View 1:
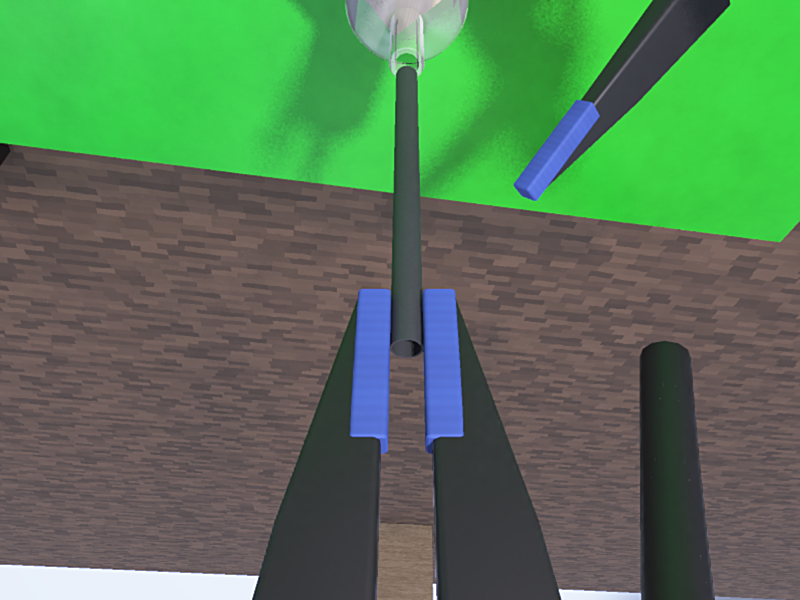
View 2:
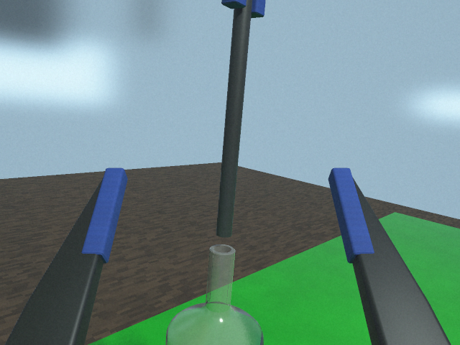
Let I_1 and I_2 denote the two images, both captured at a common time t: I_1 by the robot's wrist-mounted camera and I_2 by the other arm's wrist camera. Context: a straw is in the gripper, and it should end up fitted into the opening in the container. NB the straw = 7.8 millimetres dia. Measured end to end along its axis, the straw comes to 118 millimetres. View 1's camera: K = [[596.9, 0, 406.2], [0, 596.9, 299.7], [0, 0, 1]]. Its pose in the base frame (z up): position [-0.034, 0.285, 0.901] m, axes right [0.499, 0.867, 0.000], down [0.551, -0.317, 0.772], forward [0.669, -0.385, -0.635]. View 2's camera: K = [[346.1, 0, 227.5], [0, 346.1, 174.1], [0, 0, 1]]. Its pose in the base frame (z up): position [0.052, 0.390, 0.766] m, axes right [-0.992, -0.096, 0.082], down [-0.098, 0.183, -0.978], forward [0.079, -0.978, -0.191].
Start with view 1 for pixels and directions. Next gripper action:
It's lined up and straight, so slide it straight in.
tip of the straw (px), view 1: [406, 75]
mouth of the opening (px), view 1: [406, 64]
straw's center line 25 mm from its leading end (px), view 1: [406, 116]
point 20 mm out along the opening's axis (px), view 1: [406, 95]
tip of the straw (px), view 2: [223, 234]
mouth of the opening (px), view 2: [222, 249]
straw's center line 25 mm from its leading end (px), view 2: [227, 185]
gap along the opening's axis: 7.6 mm
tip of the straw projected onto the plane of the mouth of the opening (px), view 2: [222, 249]
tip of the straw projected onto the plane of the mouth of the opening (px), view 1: [406, 64]
